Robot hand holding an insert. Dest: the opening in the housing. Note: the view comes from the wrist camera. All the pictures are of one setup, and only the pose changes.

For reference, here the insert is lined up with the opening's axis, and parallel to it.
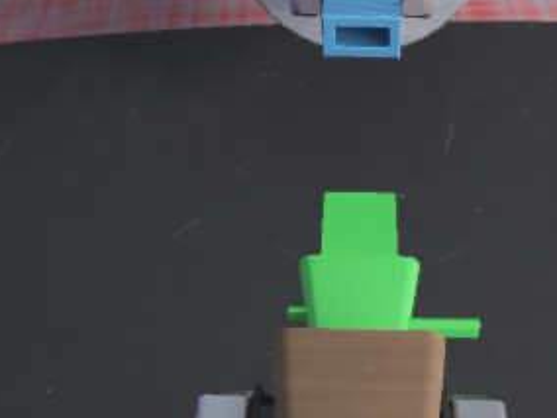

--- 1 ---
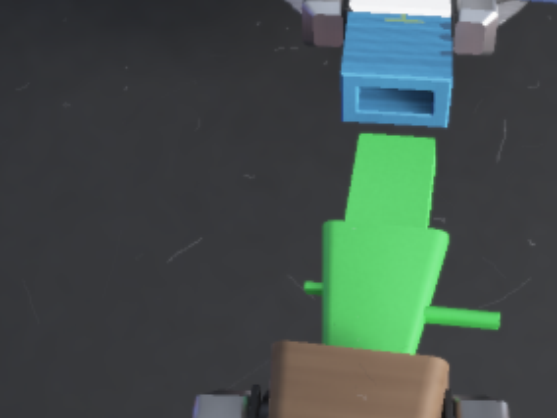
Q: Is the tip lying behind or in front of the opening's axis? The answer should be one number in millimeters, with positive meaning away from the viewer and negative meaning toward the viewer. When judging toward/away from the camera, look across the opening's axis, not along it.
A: 2

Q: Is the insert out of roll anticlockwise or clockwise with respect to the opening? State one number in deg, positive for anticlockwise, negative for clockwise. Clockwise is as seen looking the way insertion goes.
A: 4

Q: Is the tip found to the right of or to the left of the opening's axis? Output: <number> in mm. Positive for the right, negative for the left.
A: 1
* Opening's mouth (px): (395,102)
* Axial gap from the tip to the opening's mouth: 8 mm
